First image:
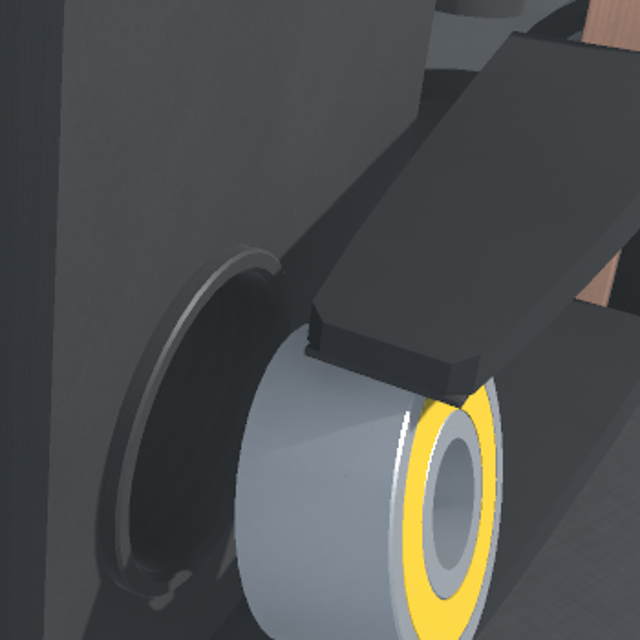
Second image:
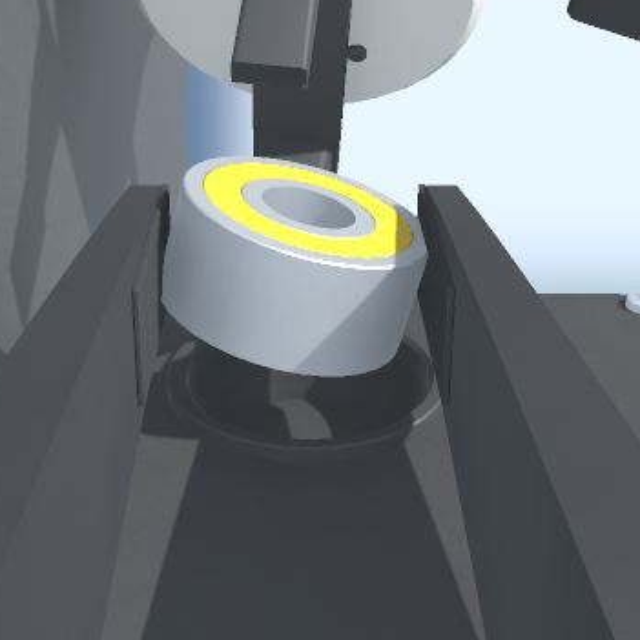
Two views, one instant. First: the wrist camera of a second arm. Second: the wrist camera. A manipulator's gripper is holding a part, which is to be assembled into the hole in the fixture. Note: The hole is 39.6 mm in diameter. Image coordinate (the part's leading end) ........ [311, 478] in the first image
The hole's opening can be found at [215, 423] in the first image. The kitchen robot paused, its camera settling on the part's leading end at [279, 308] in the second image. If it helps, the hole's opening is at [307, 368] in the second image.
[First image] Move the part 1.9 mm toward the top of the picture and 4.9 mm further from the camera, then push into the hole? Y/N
No. That move goes the wrong way. Tilt the part's tail end 11.3 degrees toward the bottom of the picture and 9.4 degrees further from the camera, pivoting on its leading end. Move the part 1.9 mm toward the top of the picture and 4.9 mm nearer to the camera. Then guide it straight in.
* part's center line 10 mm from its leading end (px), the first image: [388, 492]
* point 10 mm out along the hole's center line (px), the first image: [288, 452]
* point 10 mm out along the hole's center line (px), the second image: [307, 314]
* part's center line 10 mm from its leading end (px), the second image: [295, 252]
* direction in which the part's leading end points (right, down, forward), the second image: [-0.25, 0.90, 0.35]
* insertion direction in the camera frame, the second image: [0.00, 0.93, 0.37]
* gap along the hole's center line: 12.4 mm
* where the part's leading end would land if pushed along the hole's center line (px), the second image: [280, 377]
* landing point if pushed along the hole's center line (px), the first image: [222, 443]

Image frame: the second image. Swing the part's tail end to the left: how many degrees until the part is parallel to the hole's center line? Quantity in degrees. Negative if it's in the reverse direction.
14.7

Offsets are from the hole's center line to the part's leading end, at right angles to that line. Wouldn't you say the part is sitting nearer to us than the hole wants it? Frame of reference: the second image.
Yes

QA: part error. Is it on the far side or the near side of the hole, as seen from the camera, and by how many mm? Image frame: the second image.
Near side, 2.8 mm
